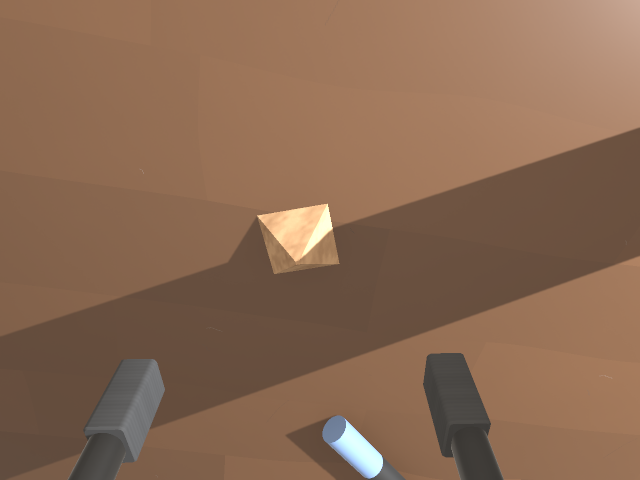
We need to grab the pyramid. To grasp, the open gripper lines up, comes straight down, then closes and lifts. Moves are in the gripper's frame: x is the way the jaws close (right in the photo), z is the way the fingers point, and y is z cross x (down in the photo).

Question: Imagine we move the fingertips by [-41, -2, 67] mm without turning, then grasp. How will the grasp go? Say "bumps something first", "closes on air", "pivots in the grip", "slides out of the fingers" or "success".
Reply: bumps something first

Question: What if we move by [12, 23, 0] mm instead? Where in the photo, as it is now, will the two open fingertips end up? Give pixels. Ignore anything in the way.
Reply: [216, 425] and [457, 421]

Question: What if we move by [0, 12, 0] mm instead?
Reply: [169, 403] and [420, 398]

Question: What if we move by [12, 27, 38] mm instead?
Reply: [238, 348] and [429, 345]

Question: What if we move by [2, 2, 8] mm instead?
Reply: [179, 358] and [426, 353]

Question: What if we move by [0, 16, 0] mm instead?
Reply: [172, 411] and [419, 407]

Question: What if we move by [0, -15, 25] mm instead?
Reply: [176, 282] and [412, 277]

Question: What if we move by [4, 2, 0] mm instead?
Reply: [177, 379] and [438, 374]

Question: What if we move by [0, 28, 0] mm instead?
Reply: [179, 436] and [416, 433]
